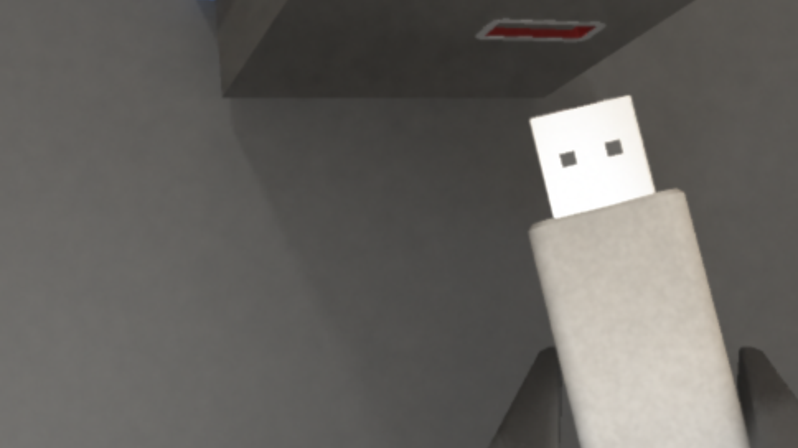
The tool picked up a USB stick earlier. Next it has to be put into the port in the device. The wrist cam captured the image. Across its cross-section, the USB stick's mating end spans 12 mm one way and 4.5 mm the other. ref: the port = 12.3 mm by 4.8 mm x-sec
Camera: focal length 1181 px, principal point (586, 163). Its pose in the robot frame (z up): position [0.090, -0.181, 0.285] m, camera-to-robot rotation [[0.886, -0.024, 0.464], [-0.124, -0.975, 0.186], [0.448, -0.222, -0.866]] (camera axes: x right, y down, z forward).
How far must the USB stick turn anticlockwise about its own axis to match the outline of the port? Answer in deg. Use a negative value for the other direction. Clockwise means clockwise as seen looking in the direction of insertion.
-27
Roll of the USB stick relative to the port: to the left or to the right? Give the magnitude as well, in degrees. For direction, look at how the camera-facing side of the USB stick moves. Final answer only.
left, 27°
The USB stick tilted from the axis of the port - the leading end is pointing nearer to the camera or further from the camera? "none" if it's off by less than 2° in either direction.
nearer
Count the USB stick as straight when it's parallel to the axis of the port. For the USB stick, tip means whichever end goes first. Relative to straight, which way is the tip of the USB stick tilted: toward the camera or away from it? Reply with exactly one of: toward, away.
toward
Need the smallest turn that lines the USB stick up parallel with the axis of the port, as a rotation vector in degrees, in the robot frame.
[0, 0, -8]
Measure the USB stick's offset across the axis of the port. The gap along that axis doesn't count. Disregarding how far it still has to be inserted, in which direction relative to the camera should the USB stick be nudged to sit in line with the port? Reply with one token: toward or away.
toward
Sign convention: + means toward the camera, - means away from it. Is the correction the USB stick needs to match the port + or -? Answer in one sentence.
The correction is +.
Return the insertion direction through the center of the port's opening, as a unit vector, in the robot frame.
[0.00, 1.00, 0.00]
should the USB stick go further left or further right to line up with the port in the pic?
further left
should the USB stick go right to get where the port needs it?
no
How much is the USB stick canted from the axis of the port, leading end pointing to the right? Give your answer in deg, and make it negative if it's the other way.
-7
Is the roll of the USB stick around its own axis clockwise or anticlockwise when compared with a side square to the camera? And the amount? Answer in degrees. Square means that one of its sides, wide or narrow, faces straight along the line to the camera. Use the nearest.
clockwise, 3°
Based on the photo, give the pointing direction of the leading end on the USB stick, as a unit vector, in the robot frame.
[-0.13, 0.99, 0.00]
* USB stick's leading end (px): (578, 109)
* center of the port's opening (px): (541, 30)
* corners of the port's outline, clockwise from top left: (483, 36), (499, 22), (598, 25), (579, 38)
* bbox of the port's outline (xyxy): [483, 22, 598, 38]
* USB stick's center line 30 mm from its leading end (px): (643, 364)
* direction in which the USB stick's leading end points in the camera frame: [-0.24, -0.96, 0.13]
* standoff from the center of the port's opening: 8.9 mm
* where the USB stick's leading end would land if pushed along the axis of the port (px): (569, 35)
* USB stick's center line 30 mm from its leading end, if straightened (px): (611, 370)
